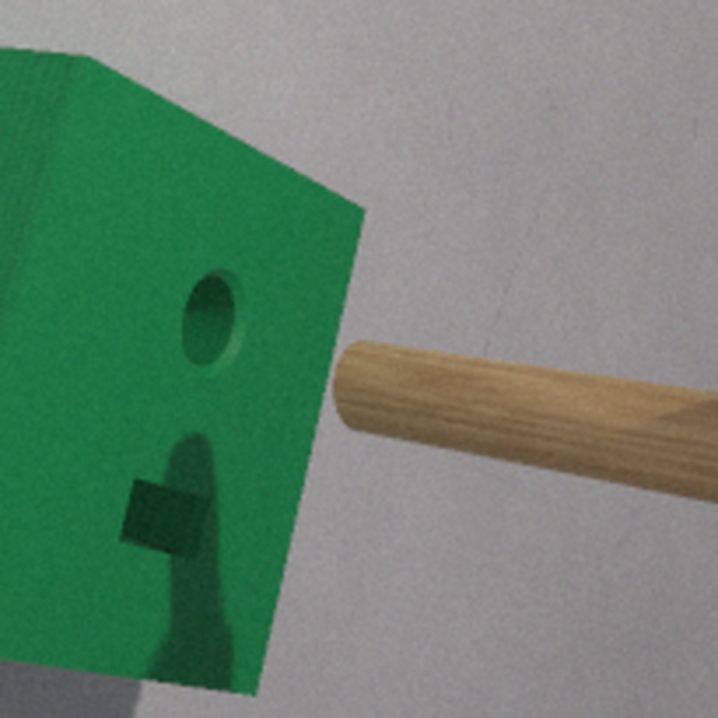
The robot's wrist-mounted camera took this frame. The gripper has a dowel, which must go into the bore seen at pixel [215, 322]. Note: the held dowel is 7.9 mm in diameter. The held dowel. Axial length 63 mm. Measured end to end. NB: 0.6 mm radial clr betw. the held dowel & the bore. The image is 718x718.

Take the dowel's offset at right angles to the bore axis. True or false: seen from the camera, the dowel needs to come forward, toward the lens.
False

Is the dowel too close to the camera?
Yes.

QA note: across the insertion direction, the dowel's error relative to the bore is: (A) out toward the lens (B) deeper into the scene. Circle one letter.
A

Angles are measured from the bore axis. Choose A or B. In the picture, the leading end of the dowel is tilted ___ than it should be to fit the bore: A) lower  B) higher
A

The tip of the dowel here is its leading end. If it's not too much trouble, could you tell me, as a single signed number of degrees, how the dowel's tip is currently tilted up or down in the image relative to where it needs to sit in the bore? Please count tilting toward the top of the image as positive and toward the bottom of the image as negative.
-4°

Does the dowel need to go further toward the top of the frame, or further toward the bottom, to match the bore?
Further toward the top

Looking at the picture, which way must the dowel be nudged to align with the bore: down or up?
Up

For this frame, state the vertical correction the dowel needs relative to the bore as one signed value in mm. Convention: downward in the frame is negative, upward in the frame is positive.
+2.3 mm

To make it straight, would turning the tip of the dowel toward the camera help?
Yes
